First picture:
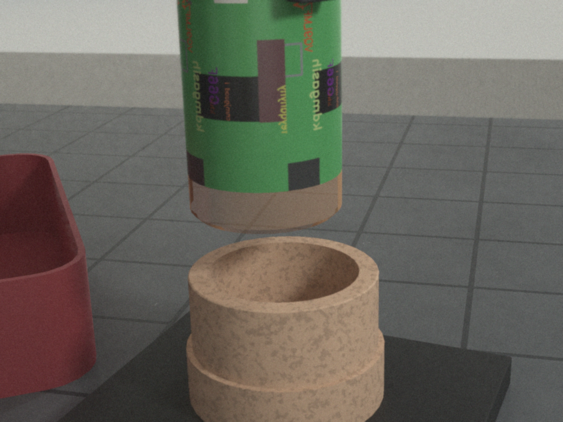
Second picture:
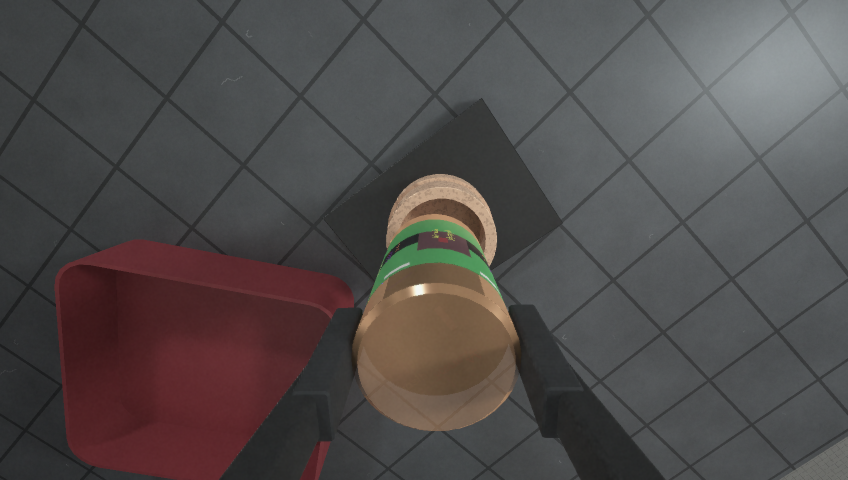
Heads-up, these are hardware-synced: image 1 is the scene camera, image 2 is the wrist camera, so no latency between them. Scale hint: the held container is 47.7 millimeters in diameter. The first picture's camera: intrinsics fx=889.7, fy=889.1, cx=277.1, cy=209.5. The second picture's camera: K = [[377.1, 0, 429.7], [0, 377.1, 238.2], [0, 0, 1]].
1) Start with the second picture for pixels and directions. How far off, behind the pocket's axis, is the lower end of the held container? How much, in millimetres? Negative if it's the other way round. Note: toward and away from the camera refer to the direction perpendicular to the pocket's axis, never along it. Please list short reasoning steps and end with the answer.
The second picture: leading end at (434, 259), pocket at (441, 242)
The first picture: leading end at (266, 209), pocket at (283, 270)
Let g be the gap along the axis, d the offset away from the second picture's camera, and s the offset to the right in the second picture
s ≈ -4.3 mm
In the second picture it looks 8.4 mm out along the axis: 0.29 g + 0.96 d + 0.03 s = 8.4
In the first picture it looks 19.2 mm out along the axis: 0.92 g - 0.21 d - 0.33 s = 19.2
Solving: g = 20.0 mm, d = 2.8 mm
Answer: 2.8

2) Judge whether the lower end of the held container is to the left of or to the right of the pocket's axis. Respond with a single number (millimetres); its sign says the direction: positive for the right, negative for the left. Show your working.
Leading end at (434, 259), pocket at (441, 242)
Gap along the axis ≈ 20.0 mm
Pushed straight in, it lands at (434, 247)
Its miss has a component of 7.8 px to the left
Scale that way ≈ 1.81 px/mm
Offset = 7.8 / 1.81 = 4.3 mm
Answer: -4.3
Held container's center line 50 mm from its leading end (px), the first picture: (260, 50)
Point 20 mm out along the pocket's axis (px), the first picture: (281, 211)
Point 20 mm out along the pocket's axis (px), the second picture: (442, 253)
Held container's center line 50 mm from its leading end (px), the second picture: (435, 303)
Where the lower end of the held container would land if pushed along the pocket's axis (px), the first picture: (268, 268)
